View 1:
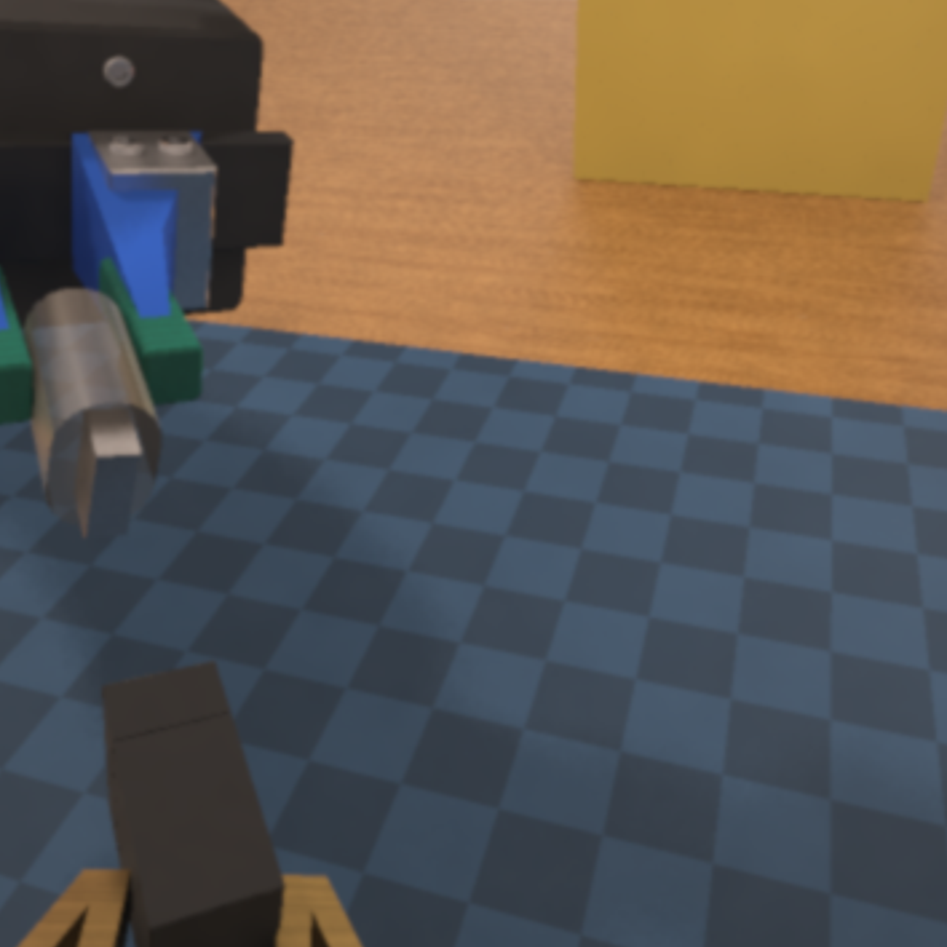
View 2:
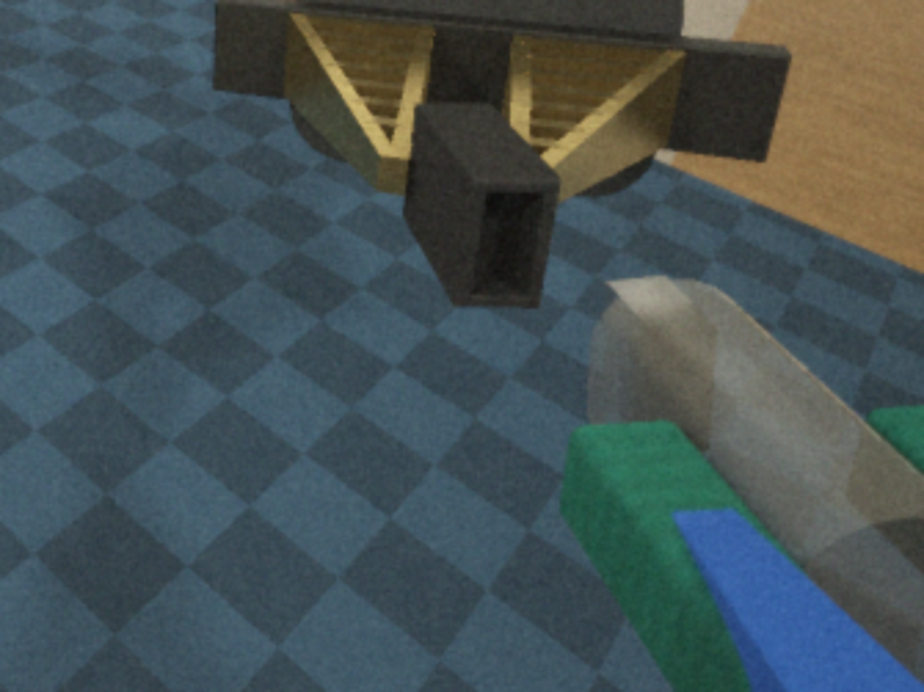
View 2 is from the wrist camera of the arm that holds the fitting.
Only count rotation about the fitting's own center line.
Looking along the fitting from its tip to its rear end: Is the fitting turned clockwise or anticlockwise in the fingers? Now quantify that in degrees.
6 deg clockwise

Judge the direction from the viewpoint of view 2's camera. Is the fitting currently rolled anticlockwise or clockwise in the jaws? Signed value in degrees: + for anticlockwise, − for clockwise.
+6

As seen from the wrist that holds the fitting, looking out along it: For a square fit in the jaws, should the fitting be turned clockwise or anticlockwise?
Clockwise

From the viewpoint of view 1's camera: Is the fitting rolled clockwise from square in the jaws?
Yes
